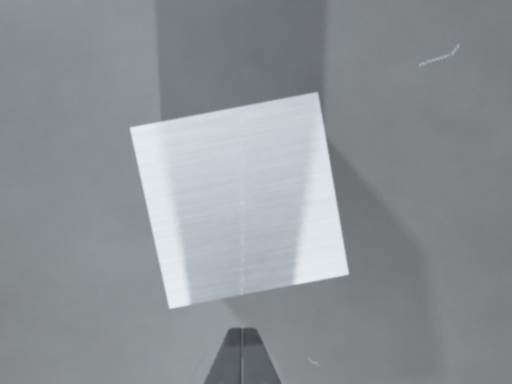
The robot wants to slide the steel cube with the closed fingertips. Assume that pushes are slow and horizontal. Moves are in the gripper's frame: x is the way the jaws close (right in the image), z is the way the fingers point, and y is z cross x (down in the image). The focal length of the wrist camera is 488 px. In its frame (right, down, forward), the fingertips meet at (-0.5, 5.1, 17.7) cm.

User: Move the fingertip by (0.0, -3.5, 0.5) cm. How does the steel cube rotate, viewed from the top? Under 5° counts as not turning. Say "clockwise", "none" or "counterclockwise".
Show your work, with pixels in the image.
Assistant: The push goes from (242, 332) to (242, 236).
In the image, it goes mostly up.
The center of mass is at (242, 191).
The push's line passes through the center of mass.
Pushing up, through the center of mass, slides it with almost no turn.
Answer: none
